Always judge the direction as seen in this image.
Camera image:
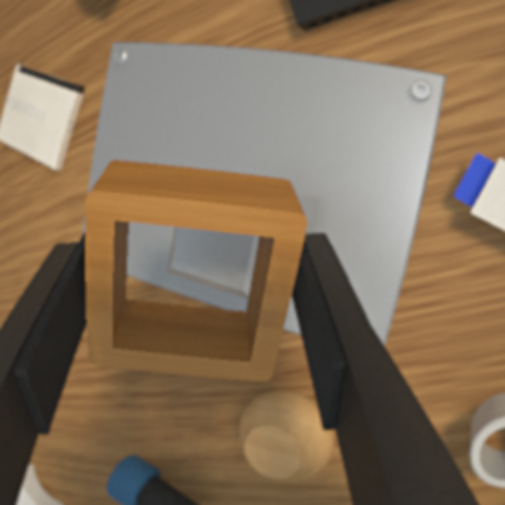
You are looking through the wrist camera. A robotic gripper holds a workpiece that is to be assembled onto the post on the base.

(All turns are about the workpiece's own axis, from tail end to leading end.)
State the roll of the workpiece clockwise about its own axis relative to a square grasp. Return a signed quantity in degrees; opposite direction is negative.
9.2
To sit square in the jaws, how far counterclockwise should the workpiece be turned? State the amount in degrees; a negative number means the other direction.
9.2
